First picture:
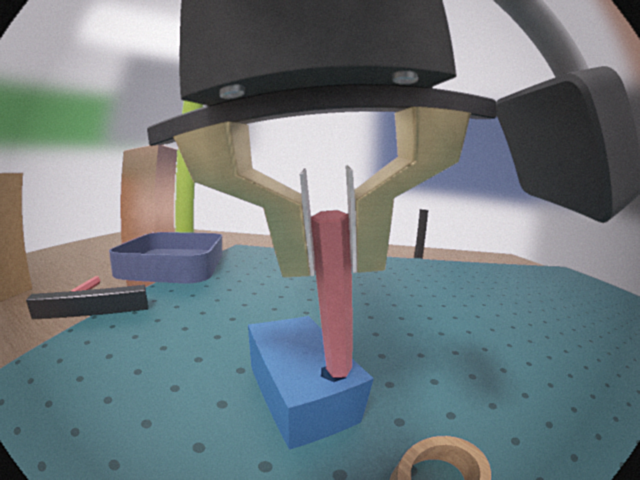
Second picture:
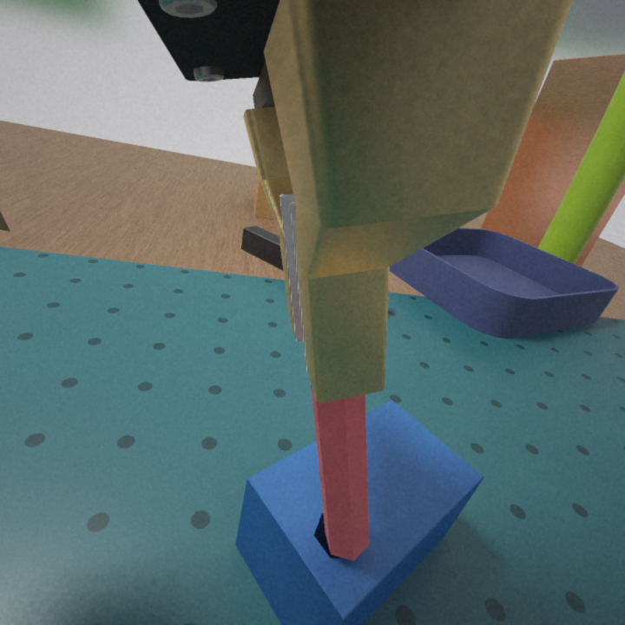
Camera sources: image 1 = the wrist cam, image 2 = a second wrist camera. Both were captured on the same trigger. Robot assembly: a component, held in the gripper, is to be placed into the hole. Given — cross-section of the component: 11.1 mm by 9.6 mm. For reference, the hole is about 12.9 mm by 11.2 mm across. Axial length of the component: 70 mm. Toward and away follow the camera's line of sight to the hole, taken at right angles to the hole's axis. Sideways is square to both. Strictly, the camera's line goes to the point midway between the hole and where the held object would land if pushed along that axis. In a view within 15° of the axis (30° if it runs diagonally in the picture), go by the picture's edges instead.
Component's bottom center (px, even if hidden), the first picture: (339,368)
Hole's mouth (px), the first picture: (333,372)
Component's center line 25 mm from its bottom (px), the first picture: (337,331)
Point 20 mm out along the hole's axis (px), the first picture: (338,336)
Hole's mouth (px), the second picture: (338,534)
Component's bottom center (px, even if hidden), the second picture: (346,540)
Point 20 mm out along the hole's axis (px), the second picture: (358,484)
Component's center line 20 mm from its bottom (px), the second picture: (343,481)
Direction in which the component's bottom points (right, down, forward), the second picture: [0.08, 0.91, 0.41]
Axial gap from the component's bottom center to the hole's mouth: 2 mm
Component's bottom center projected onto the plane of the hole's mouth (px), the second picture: (345,543)
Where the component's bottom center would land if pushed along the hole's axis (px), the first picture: (339,371)
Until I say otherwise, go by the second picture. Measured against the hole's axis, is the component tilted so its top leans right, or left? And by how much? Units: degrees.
Left, 16.8 degrees
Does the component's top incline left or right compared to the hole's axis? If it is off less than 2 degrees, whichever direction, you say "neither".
Left
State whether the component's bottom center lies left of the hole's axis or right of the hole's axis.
Right
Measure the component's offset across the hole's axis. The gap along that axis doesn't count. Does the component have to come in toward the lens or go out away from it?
out
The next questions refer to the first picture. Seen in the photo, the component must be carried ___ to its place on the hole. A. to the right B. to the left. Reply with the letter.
B
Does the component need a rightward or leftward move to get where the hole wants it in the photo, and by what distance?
Leftward, 2 mm
